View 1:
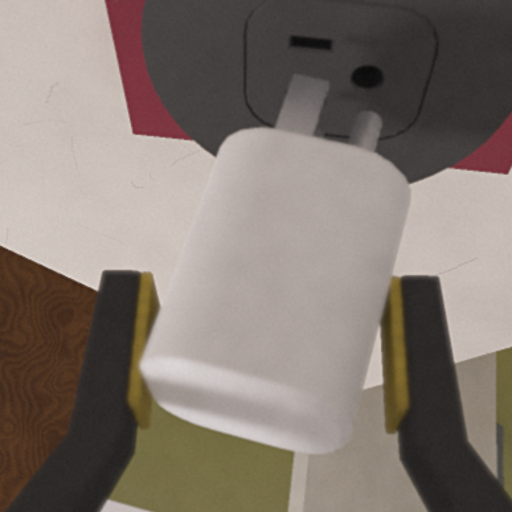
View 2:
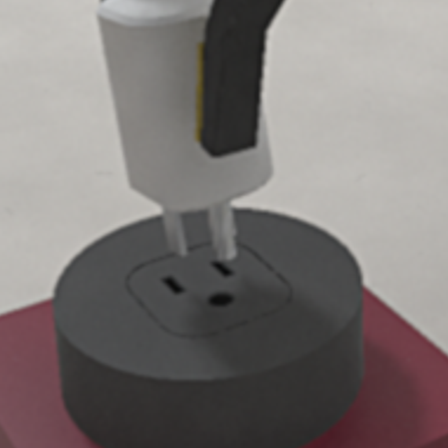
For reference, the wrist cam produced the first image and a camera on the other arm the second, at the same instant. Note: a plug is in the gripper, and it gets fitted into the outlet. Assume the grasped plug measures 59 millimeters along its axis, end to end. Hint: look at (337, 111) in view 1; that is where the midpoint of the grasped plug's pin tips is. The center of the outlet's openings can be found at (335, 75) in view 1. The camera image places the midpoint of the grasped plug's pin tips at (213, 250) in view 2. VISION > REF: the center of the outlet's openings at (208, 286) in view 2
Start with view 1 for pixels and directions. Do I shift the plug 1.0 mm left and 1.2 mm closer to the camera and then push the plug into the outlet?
Not yet. That move goes the wrong way. Tilt the plug's rear end 9° right and 2° closer to the camera, pivoting on its leading end. Shift the plug 1.0 mm left and 1.2 mm farther from the camera. Then slide it straight in.
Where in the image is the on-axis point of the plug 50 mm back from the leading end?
(260, 359)
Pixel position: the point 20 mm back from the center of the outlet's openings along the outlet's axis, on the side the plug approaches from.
(326, 161)
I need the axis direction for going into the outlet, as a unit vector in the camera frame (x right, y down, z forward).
[0.12, -0.92, 0.38]
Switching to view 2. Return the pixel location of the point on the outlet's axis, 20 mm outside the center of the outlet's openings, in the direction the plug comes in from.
(204, 209)
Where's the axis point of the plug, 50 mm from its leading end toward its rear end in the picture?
(176, 39)
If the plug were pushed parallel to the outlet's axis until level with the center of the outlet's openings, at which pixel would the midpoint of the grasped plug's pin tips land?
(215, 287)
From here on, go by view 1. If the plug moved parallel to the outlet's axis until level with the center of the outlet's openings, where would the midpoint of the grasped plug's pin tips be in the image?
(341, 70)
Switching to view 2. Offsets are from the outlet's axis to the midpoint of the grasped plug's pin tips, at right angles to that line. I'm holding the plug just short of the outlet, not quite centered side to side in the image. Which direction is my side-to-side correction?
Leftward.
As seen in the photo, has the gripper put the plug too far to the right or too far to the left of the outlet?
It has put it too far to the right.
